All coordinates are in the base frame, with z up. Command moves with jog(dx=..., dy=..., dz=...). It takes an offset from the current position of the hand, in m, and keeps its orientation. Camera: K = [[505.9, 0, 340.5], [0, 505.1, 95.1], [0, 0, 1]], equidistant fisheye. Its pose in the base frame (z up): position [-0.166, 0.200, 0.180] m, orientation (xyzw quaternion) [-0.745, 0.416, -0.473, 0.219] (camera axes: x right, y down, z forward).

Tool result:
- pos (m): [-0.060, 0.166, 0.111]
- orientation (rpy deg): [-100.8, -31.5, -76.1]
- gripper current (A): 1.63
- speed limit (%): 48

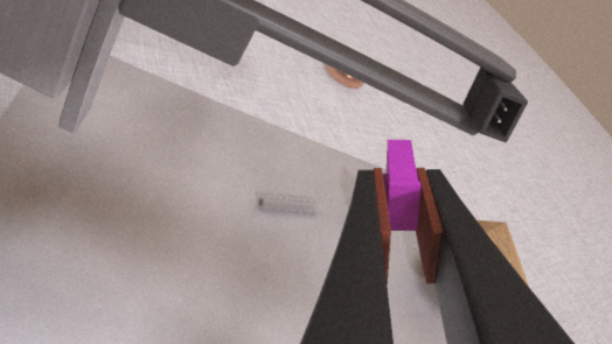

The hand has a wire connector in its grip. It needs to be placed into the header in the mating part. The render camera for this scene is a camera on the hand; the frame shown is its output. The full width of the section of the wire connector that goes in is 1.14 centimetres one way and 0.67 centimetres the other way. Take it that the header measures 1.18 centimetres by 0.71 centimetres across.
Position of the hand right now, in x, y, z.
[-0.060, 0.166, 0.111]

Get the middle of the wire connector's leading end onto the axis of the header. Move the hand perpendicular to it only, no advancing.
jog(dx=0.007, dy=-0.022, dz=0.024)

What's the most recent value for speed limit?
48%
